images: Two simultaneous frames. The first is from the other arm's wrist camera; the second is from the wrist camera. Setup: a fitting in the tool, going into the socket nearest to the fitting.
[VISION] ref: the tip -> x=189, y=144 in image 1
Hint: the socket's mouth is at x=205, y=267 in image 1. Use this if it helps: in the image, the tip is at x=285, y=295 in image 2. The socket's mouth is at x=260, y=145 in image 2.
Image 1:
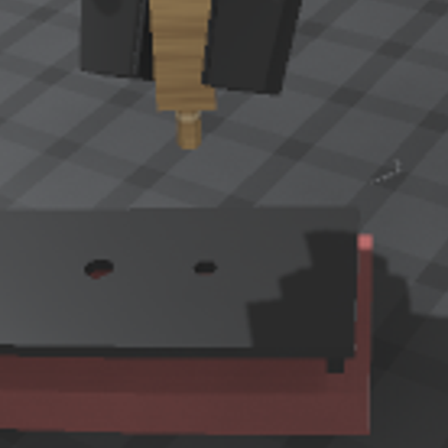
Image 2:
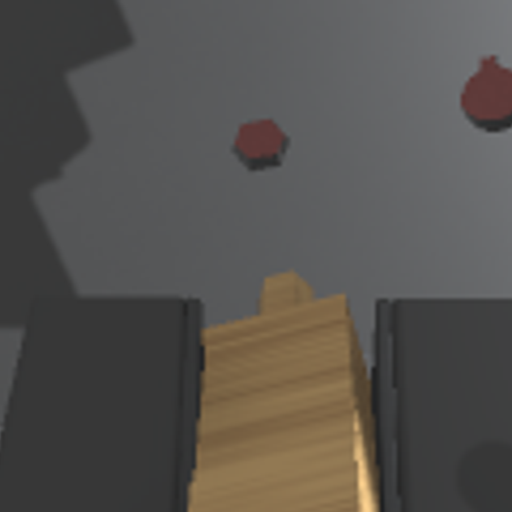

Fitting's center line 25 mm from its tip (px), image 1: x=182, y=12
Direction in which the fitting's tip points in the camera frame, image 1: [0.05, 0.87, 0.50]
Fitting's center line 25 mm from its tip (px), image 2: x=287, y=494
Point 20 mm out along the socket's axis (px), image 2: x=272, y=252
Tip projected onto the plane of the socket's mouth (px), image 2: x=269, y=154
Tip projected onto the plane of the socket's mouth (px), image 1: x=202, y=264
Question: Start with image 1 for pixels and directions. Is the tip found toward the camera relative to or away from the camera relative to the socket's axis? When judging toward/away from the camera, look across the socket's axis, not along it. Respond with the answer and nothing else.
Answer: Away
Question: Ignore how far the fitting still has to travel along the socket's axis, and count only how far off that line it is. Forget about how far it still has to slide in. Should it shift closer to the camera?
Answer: Yes
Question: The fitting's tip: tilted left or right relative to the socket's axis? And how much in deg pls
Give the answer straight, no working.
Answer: Left, 3°
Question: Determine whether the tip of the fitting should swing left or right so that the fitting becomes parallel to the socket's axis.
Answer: Right
